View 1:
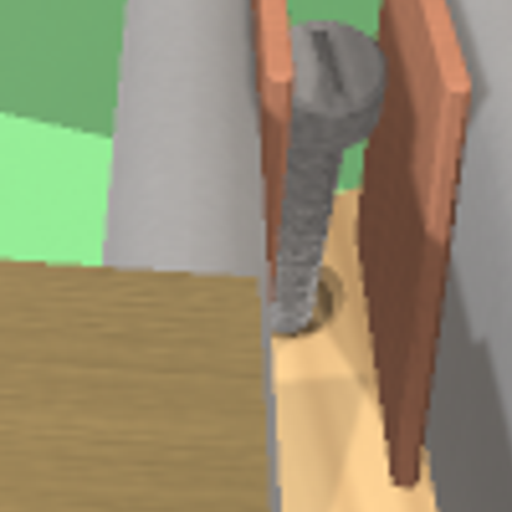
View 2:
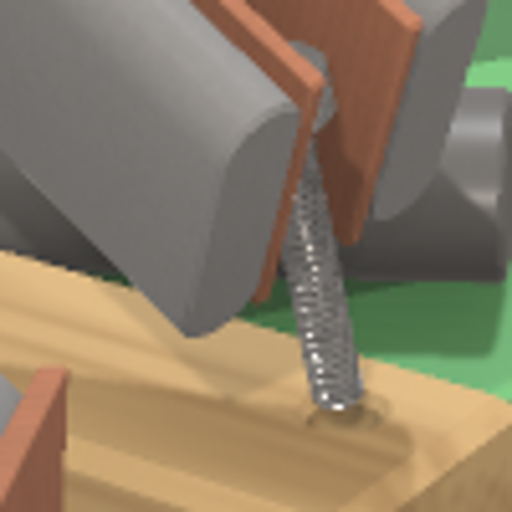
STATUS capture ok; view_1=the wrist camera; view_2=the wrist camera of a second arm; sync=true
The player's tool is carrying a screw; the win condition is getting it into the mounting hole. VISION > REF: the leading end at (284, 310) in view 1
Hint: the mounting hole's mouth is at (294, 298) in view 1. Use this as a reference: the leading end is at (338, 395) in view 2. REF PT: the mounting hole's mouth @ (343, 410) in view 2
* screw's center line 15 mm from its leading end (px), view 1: (306, 186)
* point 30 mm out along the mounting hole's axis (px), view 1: (248, 25)
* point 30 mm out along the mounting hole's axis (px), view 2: (333, 21)
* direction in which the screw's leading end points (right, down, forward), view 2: [0.16, 0.86, 0.49]
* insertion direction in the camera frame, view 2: [0.02, 0.92, 0.38]
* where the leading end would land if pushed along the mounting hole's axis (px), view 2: (338, 401)
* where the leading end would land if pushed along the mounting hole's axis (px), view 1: (285, 314)
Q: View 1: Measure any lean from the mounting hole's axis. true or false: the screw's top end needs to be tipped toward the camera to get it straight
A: false
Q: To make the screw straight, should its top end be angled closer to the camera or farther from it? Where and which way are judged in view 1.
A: It should be angled farther from the camera.
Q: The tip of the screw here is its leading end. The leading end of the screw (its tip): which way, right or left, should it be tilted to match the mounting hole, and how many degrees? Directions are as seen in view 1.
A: Right, 11°
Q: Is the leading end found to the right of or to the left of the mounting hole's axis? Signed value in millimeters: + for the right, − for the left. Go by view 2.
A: -0.4
